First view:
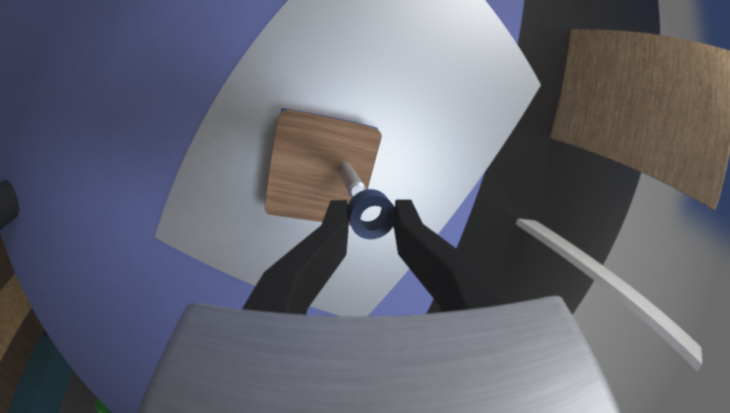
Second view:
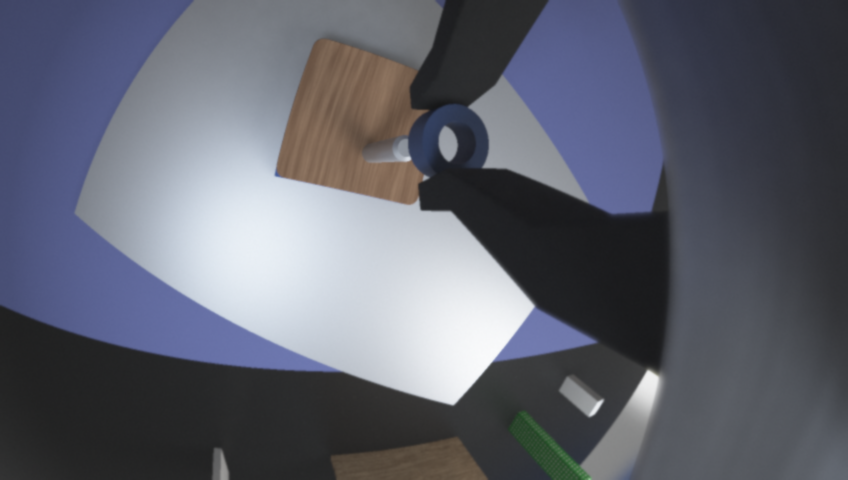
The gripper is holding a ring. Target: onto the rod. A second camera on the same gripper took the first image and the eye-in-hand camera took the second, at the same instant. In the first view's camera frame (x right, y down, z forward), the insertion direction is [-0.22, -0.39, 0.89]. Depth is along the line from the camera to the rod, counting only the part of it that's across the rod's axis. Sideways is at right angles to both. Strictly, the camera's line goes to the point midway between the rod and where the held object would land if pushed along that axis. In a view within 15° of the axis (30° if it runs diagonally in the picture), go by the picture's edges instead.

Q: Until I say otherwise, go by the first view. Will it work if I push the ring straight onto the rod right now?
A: Yes. It's lined up and straight, so push it straight on.
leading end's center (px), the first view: (368, 209)
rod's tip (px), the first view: (357, 191)
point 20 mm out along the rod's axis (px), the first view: (363, 202)
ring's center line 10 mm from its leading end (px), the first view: (372, 216)
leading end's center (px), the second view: (440, 144)
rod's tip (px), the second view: (406, 147)
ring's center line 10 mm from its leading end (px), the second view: (454, 142)
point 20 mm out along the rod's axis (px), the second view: (425, 145)
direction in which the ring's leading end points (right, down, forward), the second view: [-0.44, -0.22, 0.87]
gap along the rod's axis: 32.9 mm
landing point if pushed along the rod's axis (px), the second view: (407, 148)
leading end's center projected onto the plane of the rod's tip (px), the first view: (357, 191)

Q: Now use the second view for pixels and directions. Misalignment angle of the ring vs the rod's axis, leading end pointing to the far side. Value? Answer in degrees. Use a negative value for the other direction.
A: -1

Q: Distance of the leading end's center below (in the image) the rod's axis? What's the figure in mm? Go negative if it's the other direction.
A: 0.2

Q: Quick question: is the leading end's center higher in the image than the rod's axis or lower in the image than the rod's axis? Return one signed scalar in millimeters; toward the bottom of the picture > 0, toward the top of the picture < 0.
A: 0.2
